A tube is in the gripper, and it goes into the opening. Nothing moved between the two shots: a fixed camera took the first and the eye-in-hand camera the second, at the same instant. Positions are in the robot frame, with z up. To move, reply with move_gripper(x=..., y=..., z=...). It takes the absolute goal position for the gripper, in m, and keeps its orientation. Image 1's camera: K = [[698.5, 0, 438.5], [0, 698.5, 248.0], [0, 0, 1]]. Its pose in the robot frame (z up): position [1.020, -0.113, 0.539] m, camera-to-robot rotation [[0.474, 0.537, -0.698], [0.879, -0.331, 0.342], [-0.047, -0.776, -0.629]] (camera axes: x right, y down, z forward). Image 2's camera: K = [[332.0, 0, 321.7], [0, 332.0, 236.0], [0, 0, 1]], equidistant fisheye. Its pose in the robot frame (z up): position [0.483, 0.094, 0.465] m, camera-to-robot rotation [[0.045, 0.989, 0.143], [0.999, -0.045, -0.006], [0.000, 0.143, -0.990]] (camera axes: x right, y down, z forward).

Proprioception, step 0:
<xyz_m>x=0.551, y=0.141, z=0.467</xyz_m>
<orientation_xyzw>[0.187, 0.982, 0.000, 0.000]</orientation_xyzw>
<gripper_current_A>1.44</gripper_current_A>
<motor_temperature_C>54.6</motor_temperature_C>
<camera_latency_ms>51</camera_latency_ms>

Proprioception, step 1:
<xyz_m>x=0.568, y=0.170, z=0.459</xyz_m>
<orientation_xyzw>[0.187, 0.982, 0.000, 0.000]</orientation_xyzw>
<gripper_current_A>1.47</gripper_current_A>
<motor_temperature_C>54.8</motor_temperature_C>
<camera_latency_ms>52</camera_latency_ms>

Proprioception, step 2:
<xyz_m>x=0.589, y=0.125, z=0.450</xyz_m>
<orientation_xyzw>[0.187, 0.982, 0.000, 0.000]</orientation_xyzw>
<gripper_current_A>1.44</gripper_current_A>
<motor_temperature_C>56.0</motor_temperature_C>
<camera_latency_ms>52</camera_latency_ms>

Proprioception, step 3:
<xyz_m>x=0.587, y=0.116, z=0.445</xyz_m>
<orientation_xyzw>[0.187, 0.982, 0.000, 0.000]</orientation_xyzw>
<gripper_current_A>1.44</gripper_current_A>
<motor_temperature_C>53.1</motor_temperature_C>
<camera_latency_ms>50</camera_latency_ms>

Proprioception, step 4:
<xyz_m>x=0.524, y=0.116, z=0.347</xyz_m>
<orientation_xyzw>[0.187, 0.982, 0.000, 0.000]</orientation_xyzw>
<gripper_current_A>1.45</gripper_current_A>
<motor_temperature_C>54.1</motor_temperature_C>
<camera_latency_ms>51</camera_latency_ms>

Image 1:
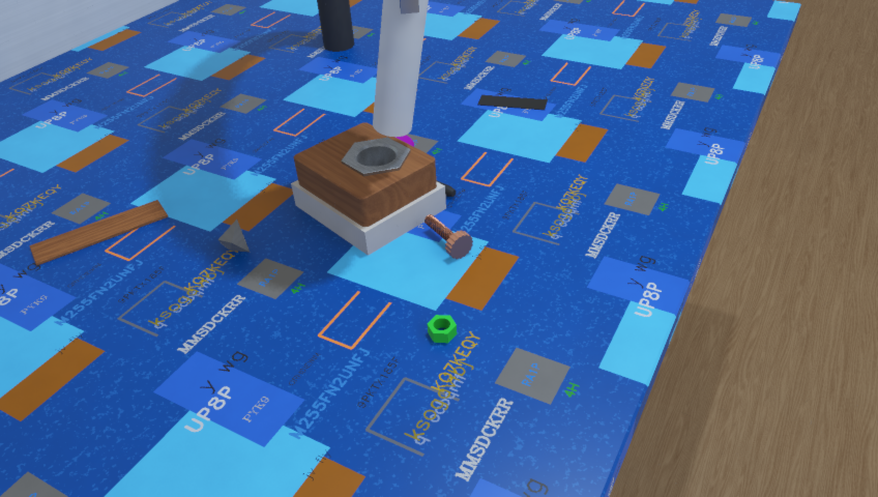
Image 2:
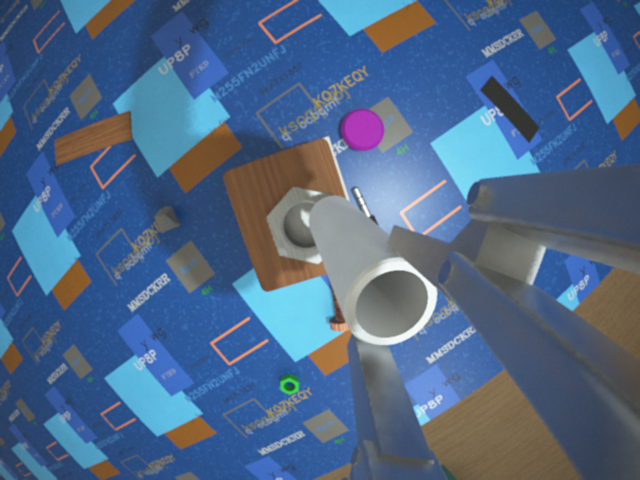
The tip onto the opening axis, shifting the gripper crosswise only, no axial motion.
move_gripper(x=0.529, y=0.095, z=0.347)

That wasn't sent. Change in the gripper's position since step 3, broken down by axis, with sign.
x=-0.063, y=0.000, z=-0.098
